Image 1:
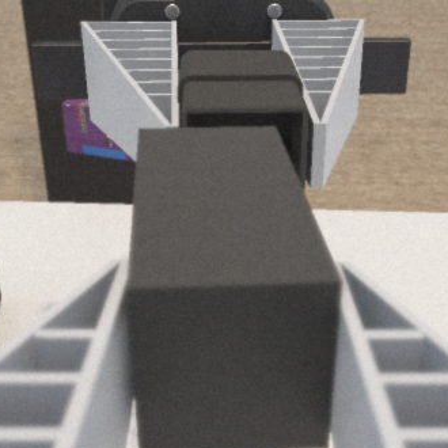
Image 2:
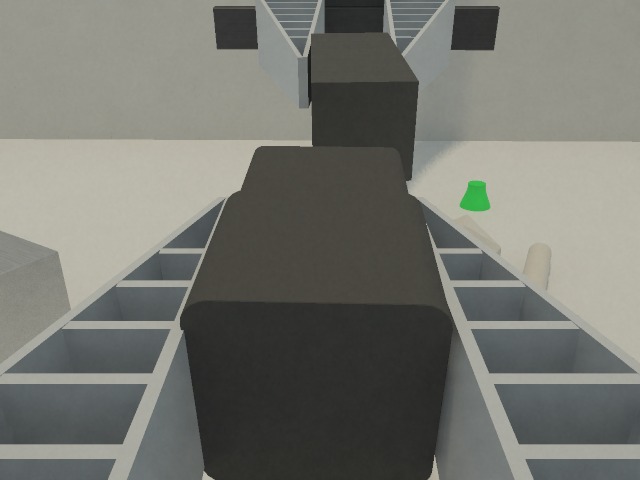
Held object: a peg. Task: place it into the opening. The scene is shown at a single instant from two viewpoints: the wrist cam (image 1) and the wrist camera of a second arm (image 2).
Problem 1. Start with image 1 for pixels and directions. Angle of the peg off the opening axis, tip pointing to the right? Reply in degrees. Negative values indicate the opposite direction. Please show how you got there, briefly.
Tip at [208, 192]
50 mm back along its center line: [228, 325]
If it were straight, that would be at [210, 324]
The difference has a component of 17.9 px to the right
At about 7.34 px/mm, that's 17.9 / 7.34 = 2.4 mm
Its tail end leans asin(2.4 / 50) = 3° that way, so its tip points to the left
So: -3

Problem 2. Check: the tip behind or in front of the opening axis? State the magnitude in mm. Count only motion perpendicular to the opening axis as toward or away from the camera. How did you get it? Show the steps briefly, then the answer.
Image 1: tip at [208, 192], opening at [244, 168]
Image 2: tip at [363, 133], opening at [326, 211]
Let g be the gap along the axis, d the offset away from image 1's camera, and s the offset to the right in image 1
s ≈ -7.9 mm
In image 1 it looks 3.4 mm out along the axis: 0.33 g + 0.94 d + 0.06 s = 3.4
In image 2 it looks 19.3 mm out along the axis: 0.45 g - 0.89 d + 0.02 s = 19.3
Solving: g = 30.3 mm, d = -6.5 mm
So: In front, 6.5 mm

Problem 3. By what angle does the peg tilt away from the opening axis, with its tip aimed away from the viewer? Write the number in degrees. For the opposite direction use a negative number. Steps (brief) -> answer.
If it were straight, the peg would be seen about 21° from end-on
It's seen about 21° from end-on
Its tail end leans 21 - 21 = 0°
So: 0

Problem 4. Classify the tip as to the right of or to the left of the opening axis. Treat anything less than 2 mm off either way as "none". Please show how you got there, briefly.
Tip at [208, 192], opening at [244, 168]
Gap along the axis ≈ 30.2 mm
Pushed straight in, it lands at [207, 143]
Its miss has a component of 34.9 px to the left
Scale that way ≈ 4.43 px/mm
Offset = 34.9 / 4.43 = 7.9 mm
So: Left
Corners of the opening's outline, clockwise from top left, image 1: [186, 113], [302, 112], [298, 220], [190, 221]
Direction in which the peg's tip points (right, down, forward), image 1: [-0.09, -0.51, 0.85]
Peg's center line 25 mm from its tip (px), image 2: [356, 104]
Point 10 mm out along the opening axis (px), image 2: [327, 190]
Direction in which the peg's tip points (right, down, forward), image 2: [0.02, 0.50, -0.87]
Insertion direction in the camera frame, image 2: [-0.03, 0.50, -0.86]
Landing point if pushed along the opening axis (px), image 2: [368, 185]
